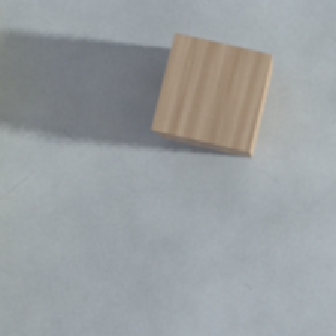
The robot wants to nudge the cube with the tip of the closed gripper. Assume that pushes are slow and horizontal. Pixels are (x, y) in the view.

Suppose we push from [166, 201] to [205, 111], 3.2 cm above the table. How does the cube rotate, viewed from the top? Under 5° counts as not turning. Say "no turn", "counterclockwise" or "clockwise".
no turn

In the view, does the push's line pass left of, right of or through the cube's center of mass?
Through it

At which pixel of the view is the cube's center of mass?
[215, 97]

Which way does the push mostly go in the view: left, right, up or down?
up
